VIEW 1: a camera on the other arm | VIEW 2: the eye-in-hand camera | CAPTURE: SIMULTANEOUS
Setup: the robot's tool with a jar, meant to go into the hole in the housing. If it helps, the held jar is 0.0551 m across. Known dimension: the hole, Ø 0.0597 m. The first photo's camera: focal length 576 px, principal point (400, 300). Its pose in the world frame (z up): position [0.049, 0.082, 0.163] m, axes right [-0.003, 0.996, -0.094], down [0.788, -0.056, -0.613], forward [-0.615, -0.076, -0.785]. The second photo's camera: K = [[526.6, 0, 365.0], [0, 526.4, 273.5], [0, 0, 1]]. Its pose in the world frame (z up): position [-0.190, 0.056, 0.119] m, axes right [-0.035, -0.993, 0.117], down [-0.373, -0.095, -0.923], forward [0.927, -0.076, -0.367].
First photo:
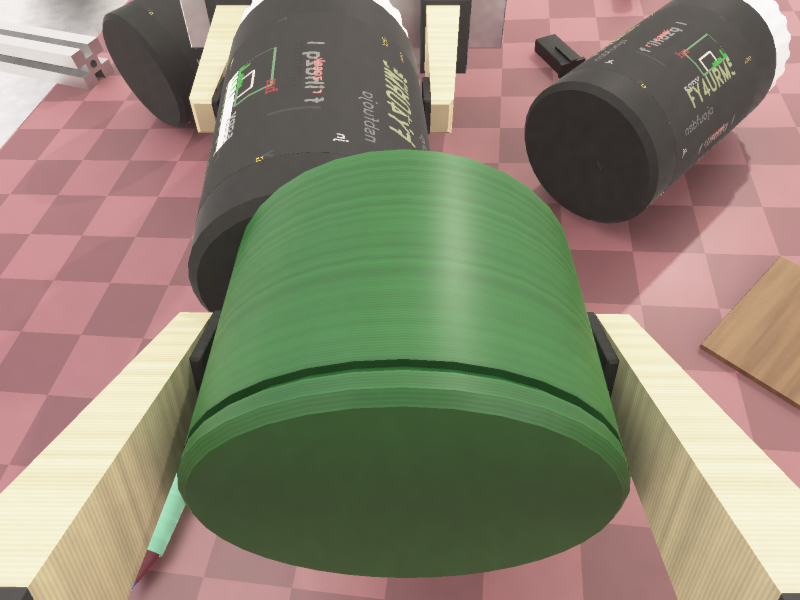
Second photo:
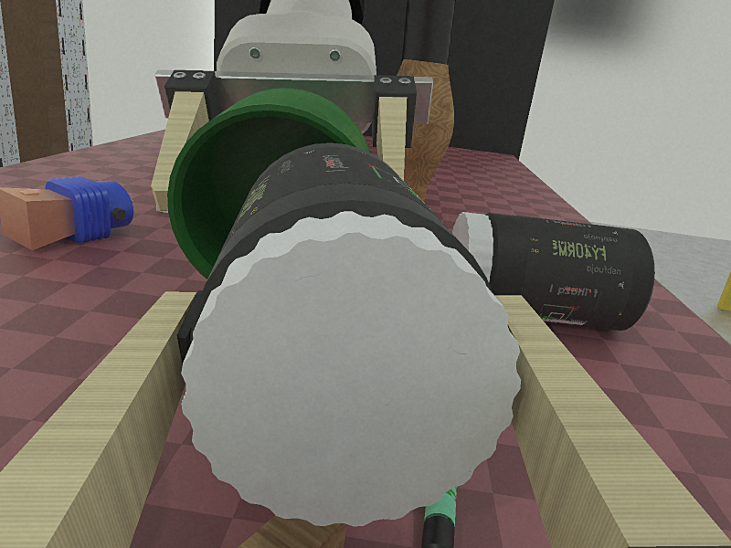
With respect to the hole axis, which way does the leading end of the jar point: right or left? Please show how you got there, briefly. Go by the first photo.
Leading end at (321, 291)
50 mm back along its center line: (324, 143)
If it were straight, that would be at (339, 155)
The difference has a component of 15.5 px left
At about 3.74 px/mm, that's 15.5 / 3.74 = 4.1 mm
Its tail end leans asin(4.1 / 50) = 5° that way, so its leading end points right
Answer: Right
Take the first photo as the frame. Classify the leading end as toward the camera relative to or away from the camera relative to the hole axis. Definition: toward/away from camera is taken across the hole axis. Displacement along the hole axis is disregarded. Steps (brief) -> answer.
The first photo: leading end at (321, 291), hole at (404, 288)
The second photo: leading end at (330, 230), hole at (274, 213)
Let g be the gap along the axis, d the offset away from the first photo's camera, and s the offset to the right in the first photo
s ≈ -17.2 mm
In the first photo it looks -0.7 mm out along the axis: 0.74 g - 0.67 d - 0.07 s = -0.7
In the second photo it looks -1.7 mm out along the axis: 0.34 g + 0.83 d + 0.45 s = -1.7
Solving: g = 2.9 mm, d = 6.1 mm
Answer: Away
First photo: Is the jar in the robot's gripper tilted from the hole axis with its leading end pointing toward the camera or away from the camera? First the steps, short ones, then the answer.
Leading end at (321, 291)
50 mm back along its center line: (324, 143)
If it were straight, that would be at (339, 155)
The difference has a component of 11.3 px toward the camera
At about 3.16 px/mm, that's 11.3 / 3.16 = 3.6 mm
Its tail end leans asin(3.6 / 50) = 4° that way, so its leading end points away from the camera
Answer: Away
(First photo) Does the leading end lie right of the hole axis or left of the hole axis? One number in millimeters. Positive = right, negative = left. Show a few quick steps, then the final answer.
Leading end at (321, 291), hole at (404, 288)
Gap along the axis ≈ 2.9 mm
Pushed straight in, it lands at (320, 302)
Its miss has a component of 82.8 px left
Scale that way ≈ 4.8 px/mm
Offset = 82.8 / 4.8 = 17.2 mm
Answer: -17.2
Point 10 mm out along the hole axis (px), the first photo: (404, 254)
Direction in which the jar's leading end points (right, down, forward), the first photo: [0.07, 0.80, -0.59]
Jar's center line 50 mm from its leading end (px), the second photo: (339, 289)
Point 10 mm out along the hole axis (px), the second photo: (270, 224)
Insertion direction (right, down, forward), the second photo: [-0.03, -0.42, 0.91]
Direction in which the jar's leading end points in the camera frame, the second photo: [-0.11, -0.35, 0.93]
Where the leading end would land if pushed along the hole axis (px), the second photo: (330, 227)
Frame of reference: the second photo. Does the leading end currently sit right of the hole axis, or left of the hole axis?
Right
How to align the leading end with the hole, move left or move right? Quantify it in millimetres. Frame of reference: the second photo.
Left, 18.3 mm
